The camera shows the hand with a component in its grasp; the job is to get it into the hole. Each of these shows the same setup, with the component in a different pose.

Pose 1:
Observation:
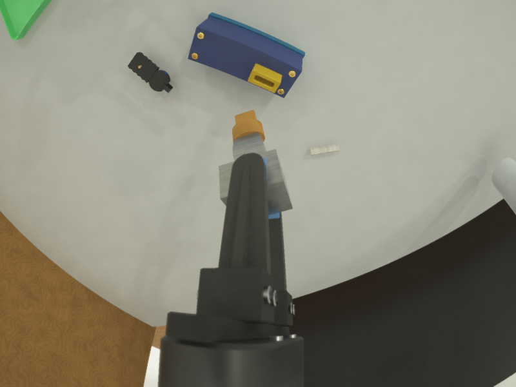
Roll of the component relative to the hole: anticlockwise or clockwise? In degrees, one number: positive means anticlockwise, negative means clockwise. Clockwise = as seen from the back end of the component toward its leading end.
39.4
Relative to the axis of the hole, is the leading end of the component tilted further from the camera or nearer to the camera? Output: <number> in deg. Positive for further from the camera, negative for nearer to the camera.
6.8
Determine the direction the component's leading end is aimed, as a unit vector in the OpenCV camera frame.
[-0.13, -0.81, 0.57]

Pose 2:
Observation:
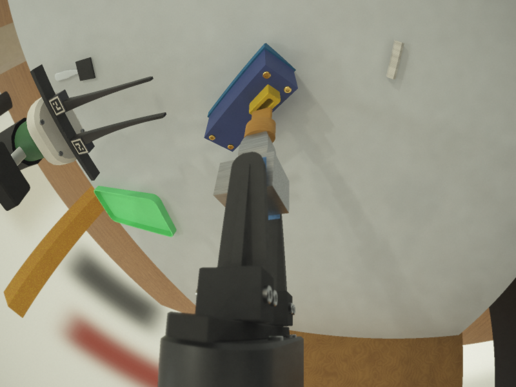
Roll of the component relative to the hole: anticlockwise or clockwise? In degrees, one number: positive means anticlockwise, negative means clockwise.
-30.3
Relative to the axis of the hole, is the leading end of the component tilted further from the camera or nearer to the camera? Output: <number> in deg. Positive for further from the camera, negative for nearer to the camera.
-1.4
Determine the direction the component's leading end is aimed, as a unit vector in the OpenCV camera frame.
[0.08, -0.84, 0.53]

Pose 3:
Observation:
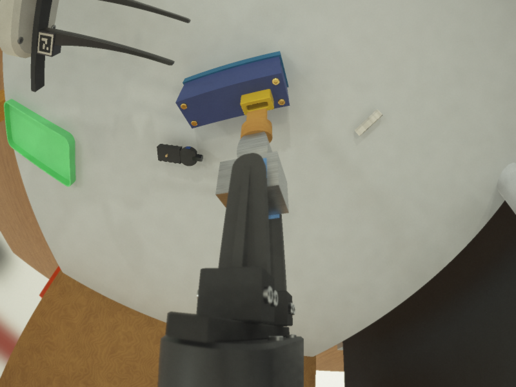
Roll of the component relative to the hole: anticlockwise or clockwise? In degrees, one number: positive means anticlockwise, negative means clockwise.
0.0
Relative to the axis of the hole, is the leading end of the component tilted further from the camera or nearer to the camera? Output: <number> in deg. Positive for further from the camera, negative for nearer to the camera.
0.0
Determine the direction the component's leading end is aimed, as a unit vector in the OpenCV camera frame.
[0.02, -0.84, 0.55]

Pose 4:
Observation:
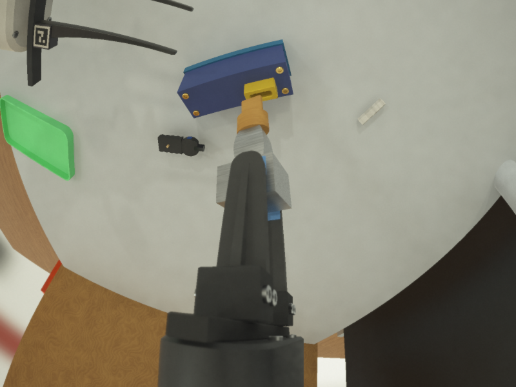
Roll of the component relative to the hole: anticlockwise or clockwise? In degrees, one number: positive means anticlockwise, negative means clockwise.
7.5
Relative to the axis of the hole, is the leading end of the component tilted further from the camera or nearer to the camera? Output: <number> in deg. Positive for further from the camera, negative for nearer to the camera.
-7.1
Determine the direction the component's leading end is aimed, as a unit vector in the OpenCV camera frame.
[-0.04, -0.92, 0.39]

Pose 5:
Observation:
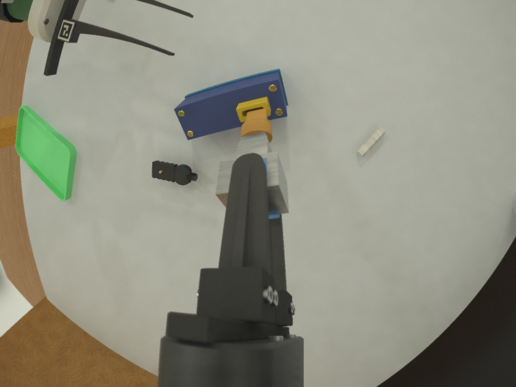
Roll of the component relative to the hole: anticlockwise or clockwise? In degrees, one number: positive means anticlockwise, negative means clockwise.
0.0
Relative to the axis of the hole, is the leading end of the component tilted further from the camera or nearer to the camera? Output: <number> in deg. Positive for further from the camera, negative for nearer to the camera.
-15.3
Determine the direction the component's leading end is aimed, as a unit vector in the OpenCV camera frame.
[0.02, -0.84, 0.55]

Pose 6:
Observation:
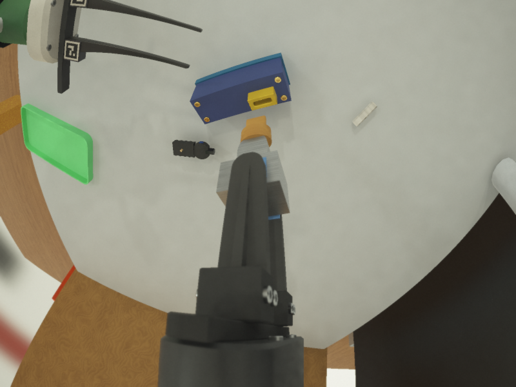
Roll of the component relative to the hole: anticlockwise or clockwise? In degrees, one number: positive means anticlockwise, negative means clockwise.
-2.8
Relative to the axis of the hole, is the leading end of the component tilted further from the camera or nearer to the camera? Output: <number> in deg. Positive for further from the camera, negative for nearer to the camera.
5.7
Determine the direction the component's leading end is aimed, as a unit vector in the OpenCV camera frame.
[0.01, -0.78, 0.63]

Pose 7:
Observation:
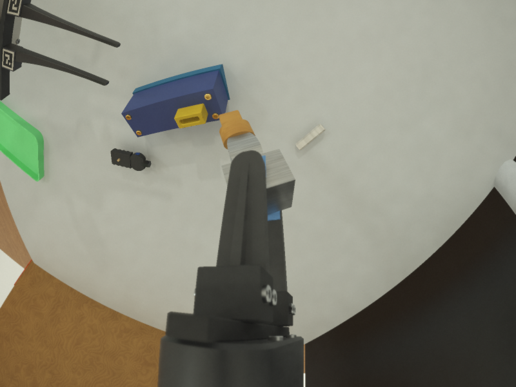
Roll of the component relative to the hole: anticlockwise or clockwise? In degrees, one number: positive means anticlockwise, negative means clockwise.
-7.0
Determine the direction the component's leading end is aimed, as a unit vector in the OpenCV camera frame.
[-0.31, -0.80, 0.52]

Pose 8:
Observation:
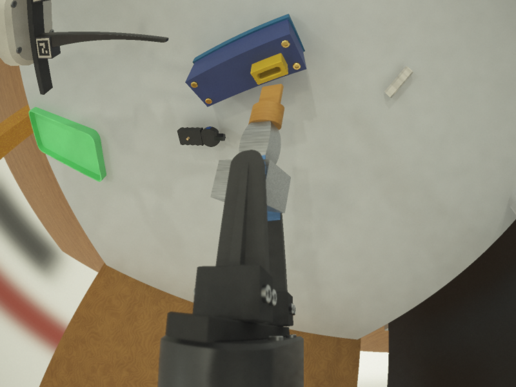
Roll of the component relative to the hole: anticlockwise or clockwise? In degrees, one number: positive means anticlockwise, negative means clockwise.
-0.2
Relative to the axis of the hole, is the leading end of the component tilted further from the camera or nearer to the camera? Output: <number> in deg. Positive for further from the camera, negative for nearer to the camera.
-17.7
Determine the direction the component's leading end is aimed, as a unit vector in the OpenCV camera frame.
[0.19, -0.97, 0.18]
